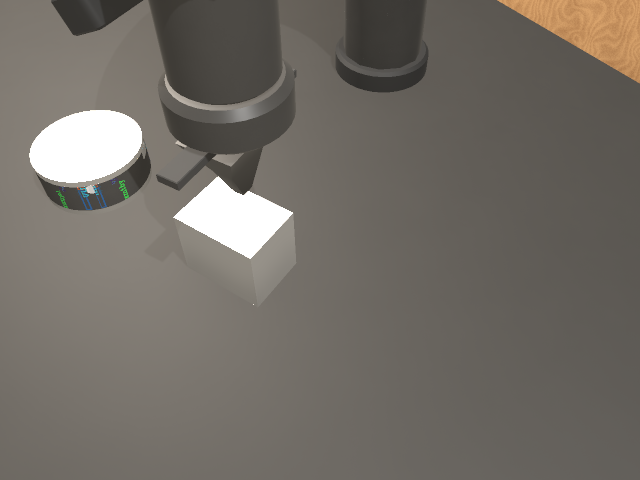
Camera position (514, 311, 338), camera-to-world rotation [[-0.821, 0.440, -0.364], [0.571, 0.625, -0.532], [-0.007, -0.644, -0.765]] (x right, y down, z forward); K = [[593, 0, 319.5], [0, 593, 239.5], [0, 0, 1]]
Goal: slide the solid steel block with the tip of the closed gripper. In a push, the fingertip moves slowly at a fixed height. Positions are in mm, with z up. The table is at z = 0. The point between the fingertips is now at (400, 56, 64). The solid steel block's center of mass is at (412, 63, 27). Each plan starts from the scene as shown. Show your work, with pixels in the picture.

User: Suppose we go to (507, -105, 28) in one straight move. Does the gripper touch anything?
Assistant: Path of the gripper's tip: (243, 189) to (23, 159)
Height above the table: 64 mm to 28 mm
After 157 mm, a finger hits the can at (59, 163).
Answer: Yes.

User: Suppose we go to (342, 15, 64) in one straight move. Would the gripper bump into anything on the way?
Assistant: Path of the gripper's tip: (243, 189) to (284, 124)
Height above the table: 64 mm to 64 mm
Nothing is in the way.
Answer: No

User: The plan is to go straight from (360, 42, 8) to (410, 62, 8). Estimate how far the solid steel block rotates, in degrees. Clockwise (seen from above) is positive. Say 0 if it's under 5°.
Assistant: Center of mass: (238, 241)
Path: (287, 209) to (243, 255)
The line of the push goes through the center of mass.
That leaves almost no lever to turn it.
Answer: 0

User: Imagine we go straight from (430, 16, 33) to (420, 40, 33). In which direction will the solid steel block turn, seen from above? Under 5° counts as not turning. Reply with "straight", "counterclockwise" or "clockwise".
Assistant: Center of mass: (238, 241)
Path: (182, 204) to (211, 219)
Looking along the push, its line passes 1 mm left of the center of mass.
That leaves almost no lever to turn it.
Answer: straight

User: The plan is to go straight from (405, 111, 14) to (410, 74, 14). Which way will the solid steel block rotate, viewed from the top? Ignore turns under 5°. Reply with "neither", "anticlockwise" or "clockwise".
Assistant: Center of mass: (238, 241)
Path: (286, 294) to (251, 261)
Looking along the push, its line passes 1 mm right of the center of mass.
That leaves almost no lever to turn it.
Answer: neither
